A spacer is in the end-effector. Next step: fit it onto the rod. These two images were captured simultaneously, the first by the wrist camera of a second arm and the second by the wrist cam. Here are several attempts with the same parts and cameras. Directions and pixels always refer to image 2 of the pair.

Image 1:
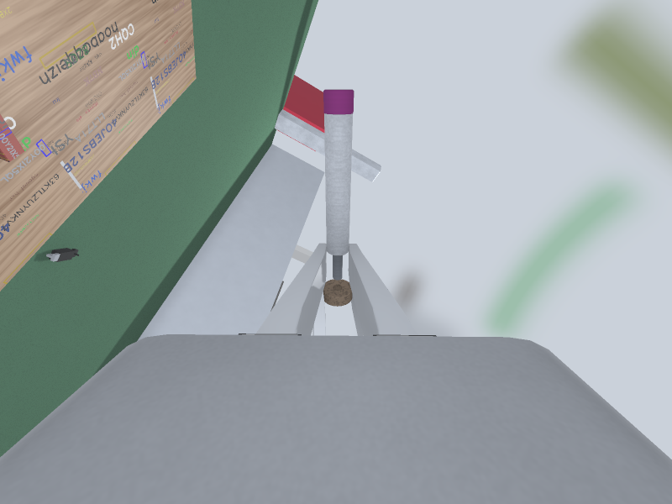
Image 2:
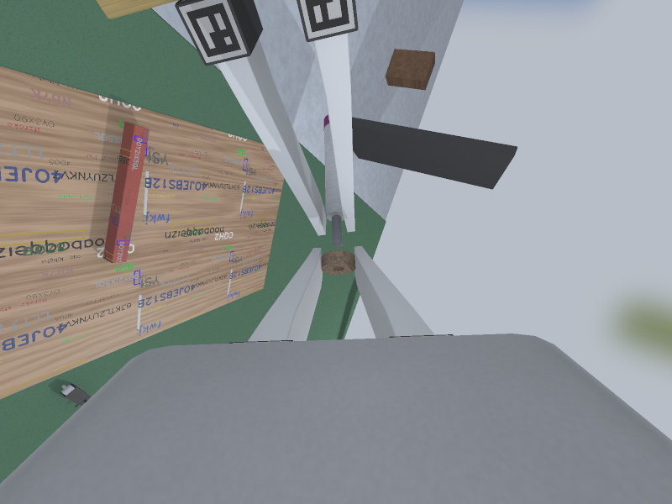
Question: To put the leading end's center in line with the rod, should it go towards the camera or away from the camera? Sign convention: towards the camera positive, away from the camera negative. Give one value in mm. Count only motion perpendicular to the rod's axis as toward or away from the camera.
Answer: 0.0
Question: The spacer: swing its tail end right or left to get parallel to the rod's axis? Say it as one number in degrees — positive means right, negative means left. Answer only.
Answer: 0
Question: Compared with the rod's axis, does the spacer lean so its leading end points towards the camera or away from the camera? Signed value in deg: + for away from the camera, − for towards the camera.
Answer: 0
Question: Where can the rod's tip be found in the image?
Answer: (337, 246)
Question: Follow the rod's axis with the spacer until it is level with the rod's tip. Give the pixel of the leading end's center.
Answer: (337, 246)
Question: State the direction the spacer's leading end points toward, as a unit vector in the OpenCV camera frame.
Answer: [-0.03, -0.91, 0.41]

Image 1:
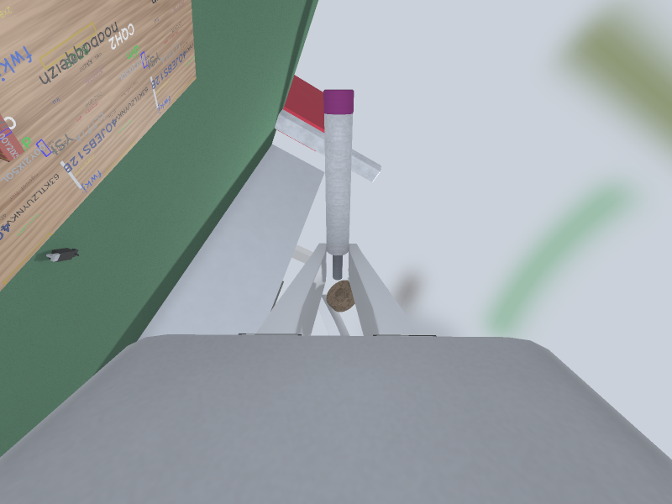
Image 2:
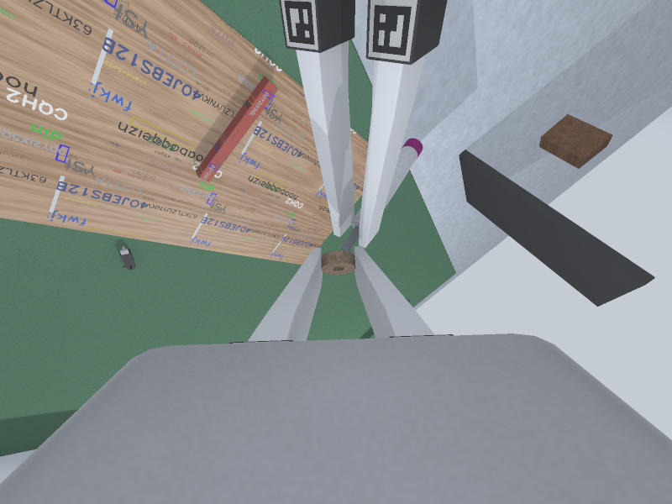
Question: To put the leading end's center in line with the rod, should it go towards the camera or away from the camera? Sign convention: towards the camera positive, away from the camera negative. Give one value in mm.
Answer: -5.6
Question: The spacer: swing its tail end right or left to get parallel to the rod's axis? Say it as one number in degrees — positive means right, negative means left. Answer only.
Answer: -33
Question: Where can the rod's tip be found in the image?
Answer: (343, 252)
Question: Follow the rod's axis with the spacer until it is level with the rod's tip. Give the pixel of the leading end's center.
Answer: (343, 248)
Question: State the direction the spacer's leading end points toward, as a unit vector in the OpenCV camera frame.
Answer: [-0.03, -0.91, 0.41]

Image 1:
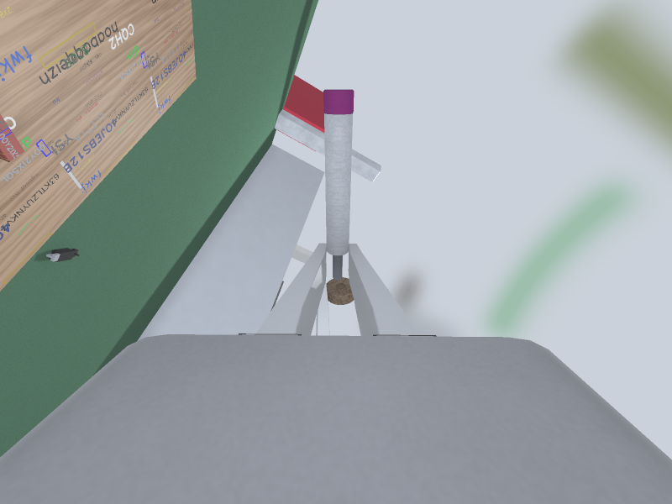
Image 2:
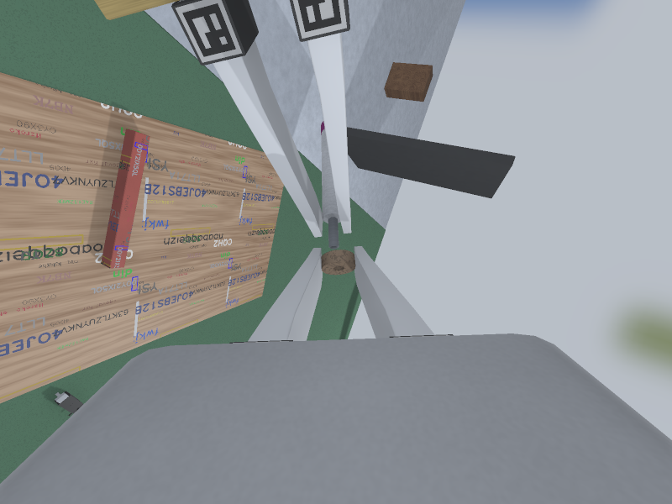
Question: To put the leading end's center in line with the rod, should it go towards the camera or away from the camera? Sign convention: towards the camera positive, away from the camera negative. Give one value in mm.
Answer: -0.1
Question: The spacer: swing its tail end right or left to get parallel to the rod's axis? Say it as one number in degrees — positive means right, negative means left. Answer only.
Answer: -3
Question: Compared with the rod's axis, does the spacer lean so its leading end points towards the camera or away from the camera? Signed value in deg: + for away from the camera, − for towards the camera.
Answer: 0
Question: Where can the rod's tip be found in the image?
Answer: (333, 247)
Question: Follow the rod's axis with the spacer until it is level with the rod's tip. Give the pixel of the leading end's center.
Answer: (337, 247)
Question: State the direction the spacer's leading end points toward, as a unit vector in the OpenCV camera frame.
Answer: [-0.08, -0.90, 0.44]

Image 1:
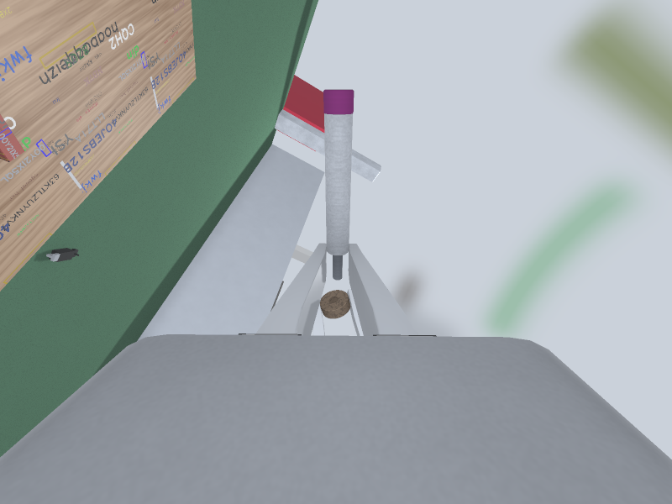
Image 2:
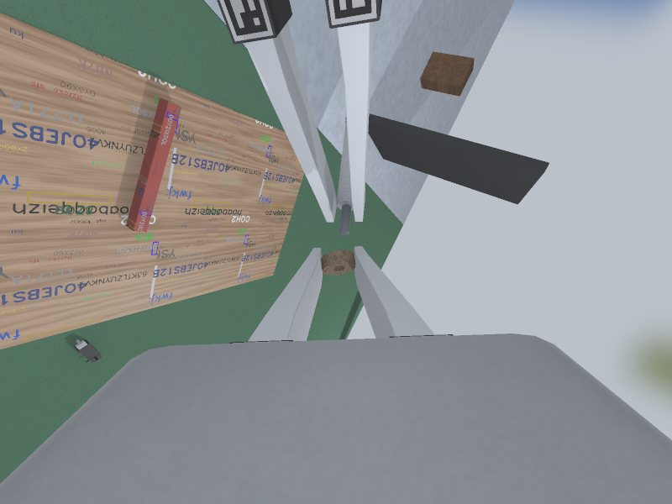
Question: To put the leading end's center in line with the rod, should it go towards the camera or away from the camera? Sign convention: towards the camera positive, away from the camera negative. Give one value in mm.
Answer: -1.1
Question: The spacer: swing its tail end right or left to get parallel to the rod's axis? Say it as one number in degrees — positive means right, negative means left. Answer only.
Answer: -15
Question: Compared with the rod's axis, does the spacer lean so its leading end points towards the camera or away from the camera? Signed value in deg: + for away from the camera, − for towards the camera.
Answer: +1
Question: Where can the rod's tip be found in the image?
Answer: (344, 234)
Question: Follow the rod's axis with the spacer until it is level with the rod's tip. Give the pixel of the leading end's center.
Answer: (339, 232)
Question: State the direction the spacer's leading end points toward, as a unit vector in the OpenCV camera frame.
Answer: [-0.17, -0.89, 0.41]
